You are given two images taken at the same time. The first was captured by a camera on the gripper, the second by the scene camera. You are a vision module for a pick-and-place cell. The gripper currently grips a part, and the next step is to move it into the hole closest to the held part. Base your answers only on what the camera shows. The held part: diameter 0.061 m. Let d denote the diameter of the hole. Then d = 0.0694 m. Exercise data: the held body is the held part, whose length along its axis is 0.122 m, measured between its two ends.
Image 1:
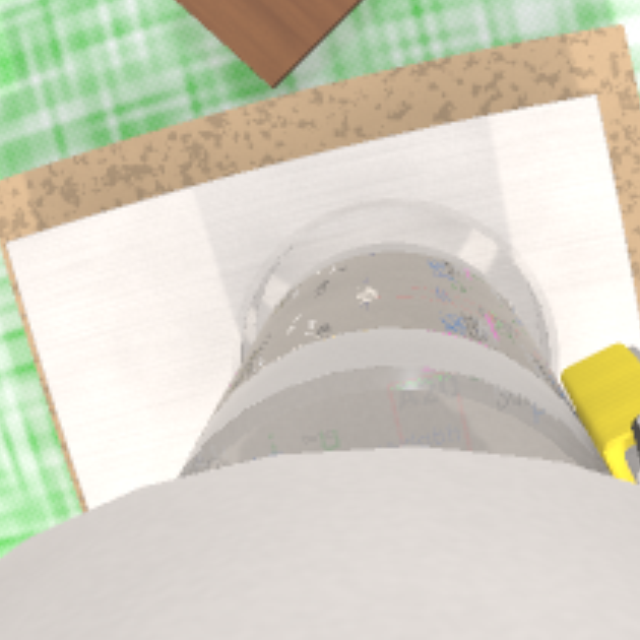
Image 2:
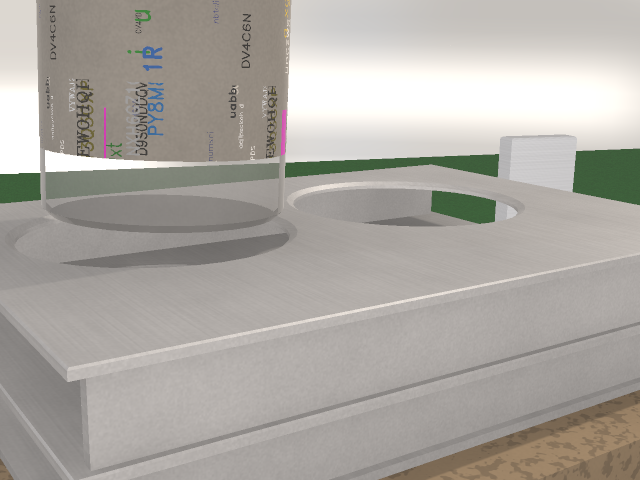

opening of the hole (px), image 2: [155, 230]

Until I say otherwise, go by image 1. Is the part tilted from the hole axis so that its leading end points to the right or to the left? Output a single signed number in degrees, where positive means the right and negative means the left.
-1

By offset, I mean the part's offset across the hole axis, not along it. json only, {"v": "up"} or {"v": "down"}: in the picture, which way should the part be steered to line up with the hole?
{"v": "up"}

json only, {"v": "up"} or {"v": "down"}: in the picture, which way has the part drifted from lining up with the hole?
{"v": "down"}
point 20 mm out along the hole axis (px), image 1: [392, 384]
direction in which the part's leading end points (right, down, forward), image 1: [0.01, -0.39, 0.92]
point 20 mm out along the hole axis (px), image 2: [153, 153]
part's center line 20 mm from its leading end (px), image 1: [394, 406]
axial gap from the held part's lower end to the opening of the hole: 0.5 cm
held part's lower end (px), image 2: [165, 211]
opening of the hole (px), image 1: [394, 363]
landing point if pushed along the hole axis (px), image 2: [165, 229]

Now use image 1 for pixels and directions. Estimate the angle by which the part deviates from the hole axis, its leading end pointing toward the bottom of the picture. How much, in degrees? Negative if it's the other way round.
-2

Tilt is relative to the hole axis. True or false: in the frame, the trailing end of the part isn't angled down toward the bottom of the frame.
False
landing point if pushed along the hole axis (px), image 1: [394, 375]
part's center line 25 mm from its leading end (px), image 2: [165, 113]
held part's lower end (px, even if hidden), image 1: [393, 380]

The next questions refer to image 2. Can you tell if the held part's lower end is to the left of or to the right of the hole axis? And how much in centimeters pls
0.3 cm right

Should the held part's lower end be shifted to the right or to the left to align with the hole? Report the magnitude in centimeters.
0.3 cm left
